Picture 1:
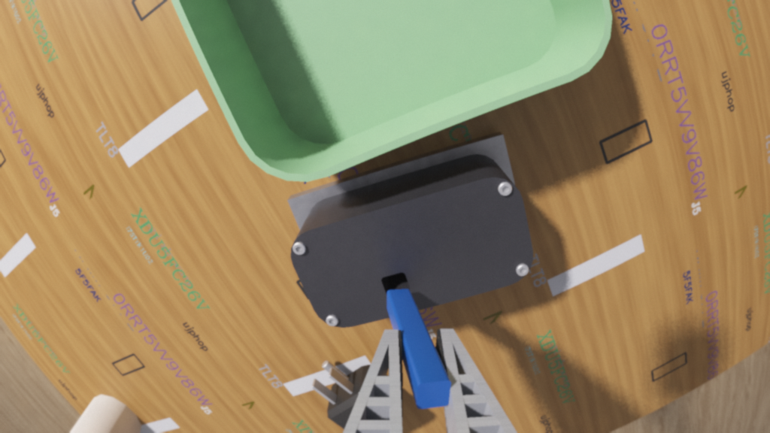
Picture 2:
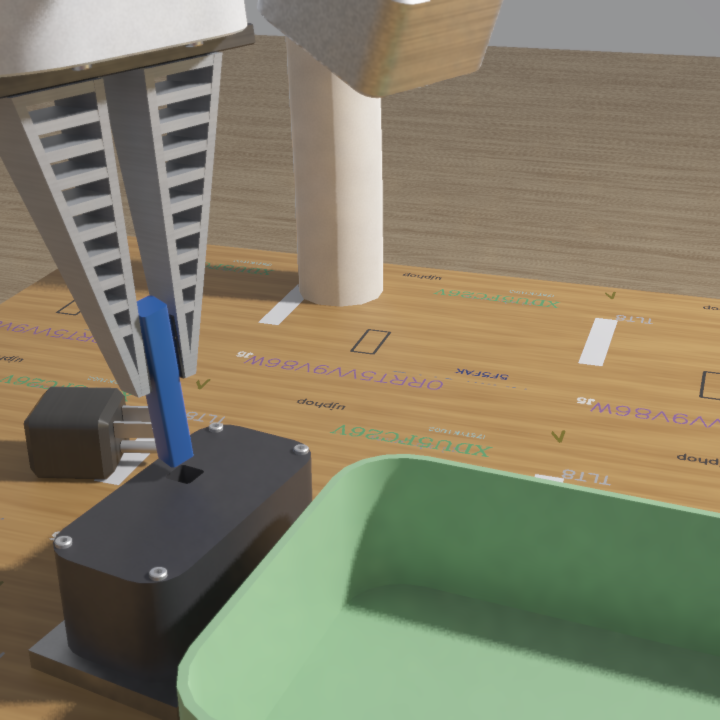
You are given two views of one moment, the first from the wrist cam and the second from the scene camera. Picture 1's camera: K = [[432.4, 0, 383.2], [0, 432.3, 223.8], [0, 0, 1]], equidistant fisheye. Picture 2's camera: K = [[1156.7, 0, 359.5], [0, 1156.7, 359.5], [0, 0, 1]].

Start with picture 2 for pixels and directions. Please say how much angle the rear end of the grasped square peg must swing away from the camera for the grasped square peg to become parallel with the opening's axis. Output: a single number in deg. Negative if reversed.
11
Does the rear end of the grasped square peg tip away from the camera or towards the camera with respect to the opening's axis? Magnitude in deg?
Towards, 11°
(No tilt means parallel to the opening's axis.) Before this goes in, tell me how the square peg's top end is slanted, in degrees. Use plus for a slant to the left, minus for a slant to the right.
+4°
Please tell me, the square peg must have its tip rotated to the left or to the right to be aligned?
To the left.
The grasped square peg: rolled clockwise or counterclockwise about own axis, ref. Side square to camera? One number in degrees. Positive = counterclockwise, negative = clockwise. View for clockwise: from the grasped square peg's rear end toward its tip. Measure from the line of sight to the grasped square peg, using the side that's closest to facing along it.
30
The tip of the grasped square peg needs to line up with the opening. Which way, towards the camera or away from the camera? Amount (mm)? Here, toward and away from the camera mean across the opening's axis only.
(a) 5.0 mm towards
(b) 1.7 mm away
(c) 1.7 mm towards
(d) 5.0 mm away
c
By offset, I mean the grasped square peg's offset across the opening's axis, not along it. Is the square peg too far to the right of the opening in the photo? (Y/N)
N
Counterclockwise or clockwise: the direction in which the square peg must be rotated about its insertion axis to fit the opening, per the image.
counterclockwise
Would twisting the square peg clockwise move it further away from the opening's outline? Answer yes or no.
Yes
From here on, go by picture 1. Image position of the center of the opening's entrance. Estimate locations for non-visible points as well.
(396, 285)
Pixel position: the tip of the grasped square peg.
(398, 299)
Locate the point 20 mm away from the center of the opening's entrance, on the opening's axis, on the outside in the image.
(395, 315)
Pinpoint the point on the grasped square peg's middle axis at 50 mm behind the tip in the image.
(428, 380)
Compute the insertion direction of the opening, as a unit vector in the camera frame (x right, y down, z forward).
[0.03, -0.38, 0.92]
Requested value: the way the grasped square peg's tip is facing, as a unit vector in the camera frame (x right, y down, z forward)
[-0.13, -0.27, 0.95]
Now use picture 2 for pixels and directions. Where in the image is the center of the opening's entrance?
(184, 474)
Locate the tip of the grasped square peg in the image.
(175, 455)
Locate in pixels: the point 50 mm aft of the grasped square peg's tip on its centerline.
(150, 324)
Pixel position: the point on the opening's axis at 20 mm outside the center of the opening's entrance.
(180, 417)
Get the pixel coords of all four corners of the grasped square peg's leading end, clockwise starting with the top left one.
(156, 456), (178, 443), (194, 455), (172, 468)
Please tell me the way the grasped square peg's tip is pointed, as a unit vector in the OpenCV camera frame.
[0.05, 0.80, 0.59]
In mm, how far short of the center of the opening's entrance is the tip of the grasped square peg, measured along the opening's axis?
5.9 mm
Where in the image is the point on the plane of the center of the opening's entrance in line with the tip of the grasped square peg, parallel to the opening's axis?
(177, 472)
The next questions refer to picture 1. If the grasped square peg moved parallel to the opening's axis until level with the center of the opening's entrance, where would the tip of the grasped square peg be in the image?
(398, 291)
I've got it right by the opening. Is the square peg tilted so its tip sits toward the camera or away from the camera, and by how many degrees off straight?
Tip away from the camera, 7°
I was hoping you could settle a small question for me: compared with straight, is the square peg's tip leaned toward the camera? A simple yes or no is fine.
No
